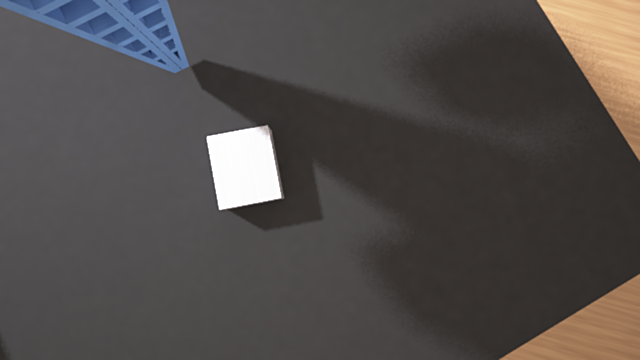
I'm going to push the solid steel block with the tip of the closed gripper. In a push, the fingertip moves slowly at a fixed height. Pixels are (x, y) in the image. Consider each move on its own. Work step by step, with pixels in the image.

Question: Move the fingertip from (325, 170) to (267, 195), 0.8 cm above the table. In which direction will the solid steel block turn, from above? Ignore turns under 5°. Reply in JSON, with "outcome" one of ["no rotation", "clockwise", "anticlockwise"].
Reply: Center of mass: (246, 168)
Looking along the push, its line passes 1.7 cm left of the center of mass.
Pushing on the left turns it clockwise.
Answer: {"outcome": "clockwise"}

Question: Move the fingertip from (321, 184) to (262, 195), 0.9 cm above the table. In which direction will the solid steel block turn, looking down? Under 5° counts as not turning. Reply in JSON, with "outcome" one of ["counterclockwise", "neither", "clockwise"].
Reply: Center of mass: (246, 168)
Looking along the push, its line passes 1.5 cm left of the center of mass.
Pushing on the left turns it clockwise.
Answer: {"outcome": "clockwise"}

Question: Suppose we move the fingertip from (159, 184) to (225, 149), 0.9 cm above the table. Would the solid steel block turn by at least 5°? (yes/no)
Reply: Center of mass: (246, 168)
Looking along the push, its line passes 1.4 cm left of the center of mass.
Pushing on the left turns it clockwise.
Answer: yes
